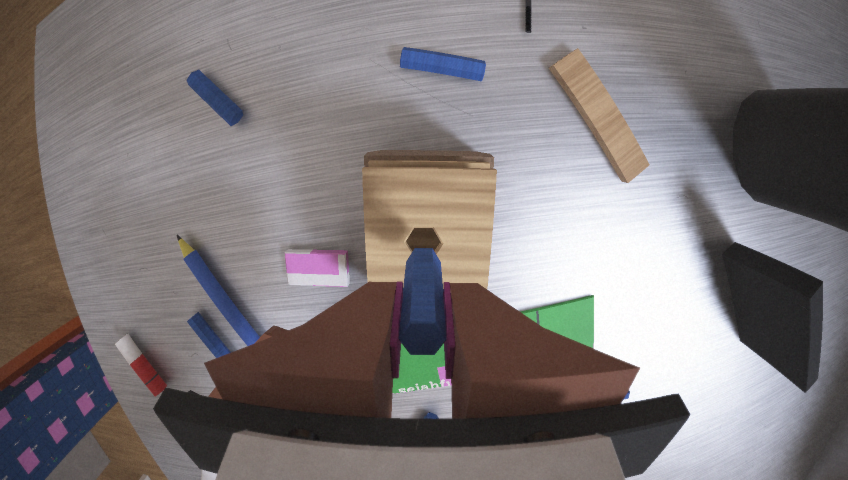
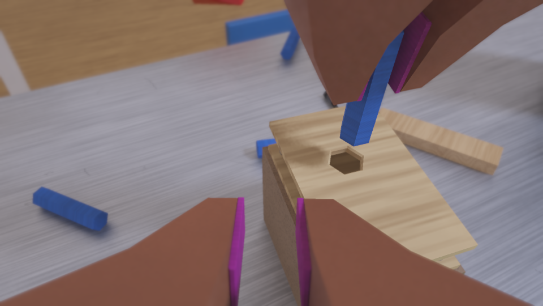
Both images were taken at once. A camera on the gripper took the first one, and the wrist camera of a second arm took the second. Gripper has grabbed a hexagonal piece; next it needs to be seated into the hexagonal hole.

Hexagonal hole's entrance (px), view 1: (423,243)
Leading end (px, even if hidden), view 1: (423,261)
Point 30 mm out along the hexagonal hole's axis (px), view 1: (422,286)
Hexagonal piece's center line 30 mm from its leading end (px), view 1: (422,314)
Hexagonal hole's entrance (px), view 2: (345,159)
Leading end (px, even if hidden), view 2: (354,135)
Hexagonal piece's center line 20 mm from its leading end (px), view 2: (367,86)
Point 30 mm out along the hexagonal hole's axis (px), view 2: (364,92)
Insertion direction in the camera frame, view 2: [-0.03, 0.66, 0.75]
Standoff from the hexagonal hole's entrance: 13 mm
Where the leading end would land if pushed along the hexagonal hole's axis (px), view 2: (347,161)
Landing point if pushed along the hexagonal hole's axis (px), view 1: (423,245)

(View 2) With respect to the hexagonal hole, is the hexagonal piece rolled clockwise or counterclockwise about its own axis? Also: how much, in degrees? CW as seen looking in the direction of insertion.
0°

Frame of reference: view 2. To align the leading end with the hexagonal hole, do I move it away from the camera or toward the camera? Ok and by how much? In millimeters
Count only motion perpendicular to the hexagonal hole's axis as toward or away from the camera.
0 mm

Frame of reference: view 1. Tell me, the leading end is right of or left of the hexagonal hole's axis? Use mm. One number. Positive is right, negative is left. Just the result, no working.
0
